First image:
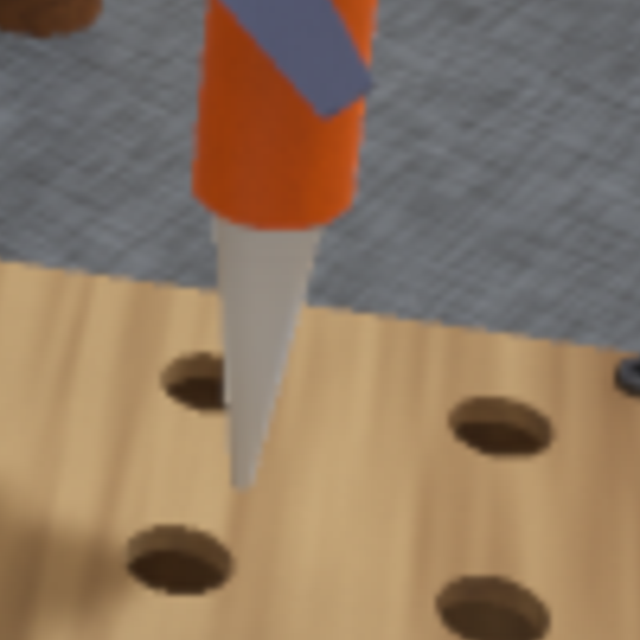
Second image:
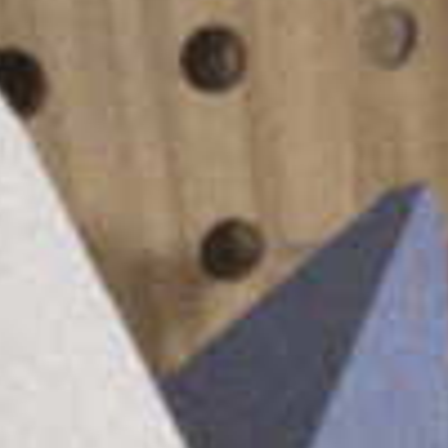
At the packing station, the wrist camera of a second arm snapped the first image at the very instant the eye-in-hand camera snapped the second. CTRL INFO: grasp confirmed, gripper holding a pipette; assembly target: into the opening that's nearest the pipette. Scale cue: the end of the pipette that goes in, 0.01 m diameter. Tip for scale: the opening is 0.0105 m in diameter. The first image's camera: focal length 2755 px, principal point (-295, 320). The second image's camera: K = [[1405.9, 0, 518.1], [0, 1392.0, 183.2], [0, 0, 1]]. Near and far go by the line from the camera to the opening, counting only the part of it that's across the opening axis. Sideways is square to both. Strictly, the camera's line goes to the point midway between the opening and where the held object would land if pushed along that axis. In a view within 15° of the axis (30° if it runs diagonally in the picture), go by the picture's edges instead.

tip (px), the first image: (241, 484)
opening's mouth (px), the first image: (178, 559)
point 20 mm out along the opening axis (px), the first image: (200, 391)
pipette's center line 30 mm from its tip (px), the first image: (271, 195)
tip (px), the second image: (286, 248)
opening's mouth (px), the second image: (231, 250)
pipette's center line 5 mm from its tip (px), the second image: (300, 252)
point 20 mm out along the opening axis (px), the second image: (291, 281)
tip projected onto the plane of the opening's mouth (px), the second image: (260, 235)
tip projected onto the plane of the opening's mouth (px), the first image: (230, 558)

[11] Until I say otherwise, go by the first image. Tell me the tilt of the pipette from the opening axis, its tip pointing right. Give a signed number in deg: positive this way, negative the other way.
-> +2

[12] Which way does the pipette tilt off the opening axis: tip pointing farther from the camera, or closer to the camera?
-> closer

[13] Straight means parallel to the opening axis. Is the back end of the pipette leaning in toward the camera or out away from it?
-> away

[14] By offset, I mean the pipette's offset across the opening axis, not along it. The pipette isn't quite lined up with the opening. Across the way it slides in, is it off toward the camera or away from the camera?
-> away

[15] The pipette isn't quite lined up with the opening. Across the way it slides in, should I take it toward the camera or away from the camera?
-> toward
